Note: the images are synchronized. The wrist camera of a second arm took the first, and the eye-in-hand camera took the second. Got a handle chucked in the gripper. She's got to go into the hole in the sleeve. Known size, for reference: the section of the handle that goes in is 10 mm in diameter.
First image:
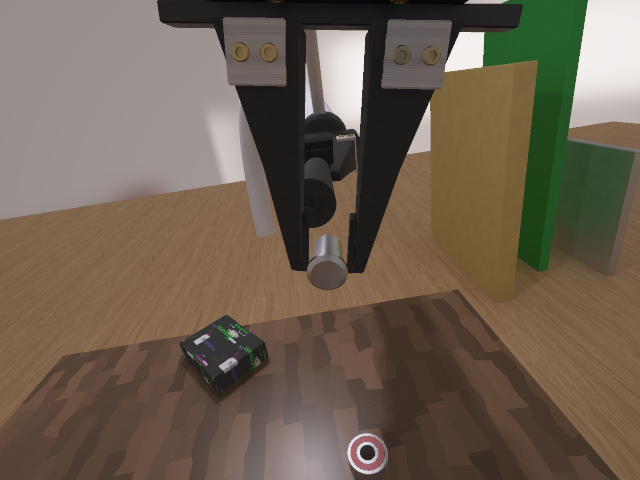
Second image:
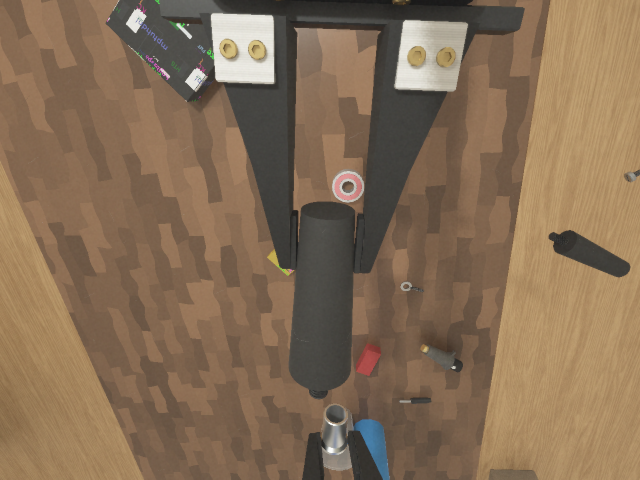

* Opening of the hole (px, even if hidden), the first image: (328, 247)
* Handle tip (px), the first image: (308, 215)
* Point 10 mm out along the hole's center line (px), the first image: (328, 238)
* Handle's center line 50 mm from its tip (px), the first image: (313, 187)
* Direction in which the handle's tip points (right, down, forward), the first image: [-0.04, 0.41, -0.91]
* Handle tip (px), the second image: (318, 391)
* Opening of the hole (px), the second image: (335, 413)
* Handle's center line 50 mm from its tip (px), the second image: (322, 309)
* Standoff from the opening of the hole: 25 mm
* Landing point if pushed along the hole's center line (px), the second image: (316, 424)
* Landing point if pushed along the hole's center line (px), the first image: (304, 235)
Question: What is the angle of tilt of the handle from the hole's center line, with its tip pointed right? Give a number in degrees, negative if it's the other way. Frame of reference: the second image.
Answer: 0
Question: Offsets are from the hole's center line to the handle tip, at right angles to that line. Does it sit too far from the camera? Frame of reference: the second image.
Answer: No.
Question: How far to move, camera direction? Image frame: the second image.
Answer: 8 mm away from the camera.
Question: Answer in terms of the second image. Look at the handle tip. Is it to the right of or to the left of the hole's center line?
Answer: Left
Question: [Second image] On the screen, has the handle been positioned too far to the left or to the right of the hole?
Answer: It has been positioned too far to the left.
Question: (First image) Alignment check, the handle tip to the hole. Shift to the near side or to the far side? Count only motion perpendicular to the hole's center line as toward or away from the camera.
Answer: Far side
